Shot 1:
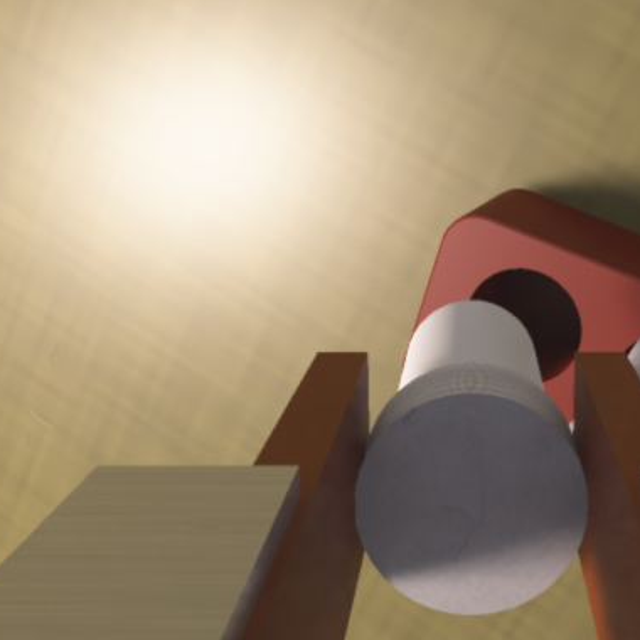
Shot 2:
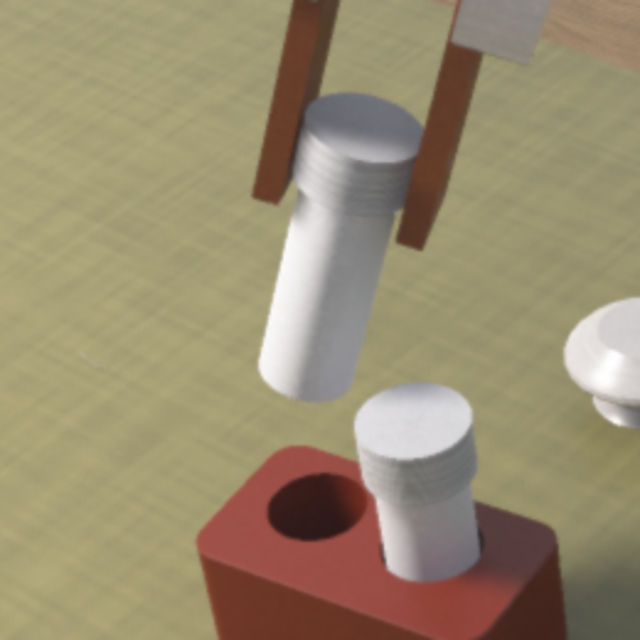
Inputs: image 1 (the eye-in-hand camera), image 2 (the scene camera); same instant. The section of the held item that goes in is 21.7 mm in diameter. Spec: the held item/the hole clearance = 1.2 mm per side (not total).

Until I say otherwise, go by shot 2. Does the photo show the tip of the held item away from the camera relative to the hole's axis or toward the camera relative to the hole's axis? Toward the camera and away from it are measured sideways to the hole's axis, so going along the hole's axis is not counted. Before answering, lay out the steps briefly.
Shot 2: tip at [305, 374], hole at [317, 506]
Shot 1: tip at [471, 362], hole at [522, 327]
Let g be the gap along the axis, d the offset away from shot 2's camera, and s the offset to the right in shot 2
s ≈ 2.9 mm
In shot 2 it looks 30.1 mm out along the axis: 0.76 g + 0.66 d = 30.1
In shot 1 it looks -2.0 mm across the axis (right is positive): -0.9 d + 0.44 s = -2.0
Solving: g = 36.4 mm, d = 3.6 mm
Final answer: Away
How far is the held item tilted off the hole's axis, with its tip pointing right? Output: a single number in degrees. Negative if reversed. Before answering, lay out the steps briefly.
Tip at [305, 374]
50 mm back along its center line: [348, 196]
If it were straight, that would be at [272, 194]
The difference has a component of 74.7 px right
At about 4.64 px/mm, that's 74.7 / 4.64 = 16.1 mm
Its back end leans asin(16.1 / 50) = 19° that way, so its tip points left
Final answer: -19
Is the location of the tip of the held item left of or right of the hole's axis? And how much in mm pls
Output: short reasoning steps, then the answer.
Tip at [305, 374], hole at [317, 506]
Gap along the axis ≈ 36.6 mm
Pushed straight in, it lands at [327, 494]
Its miss has a component of 12.3 px right
Scale that way ≈ 4.22 px/mm
Offset = 12.3 / 4.22 = 2.9 mm
Final answer: 2.9 mm right
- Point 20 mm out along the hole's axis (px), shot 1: [492, 357]
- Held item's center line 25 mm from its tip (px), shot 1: [471, 402]
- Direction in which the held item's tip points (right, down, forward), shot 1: [0.00, -0.21, 0.98]
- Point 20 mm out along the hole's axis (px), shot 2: [305, 442]
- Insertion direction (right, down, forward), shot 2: [0.12, 0.75, 0.65]
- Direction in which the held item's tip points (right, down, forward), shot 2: [-0.21, 0.75, 0.63]
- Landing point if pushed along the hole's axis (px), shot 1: [529, 306]
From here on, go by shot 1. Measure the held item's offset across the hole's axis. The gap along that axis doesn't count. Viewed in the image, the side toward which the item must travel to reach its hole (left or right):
Left
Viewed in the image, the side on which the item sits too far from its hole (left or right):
Right
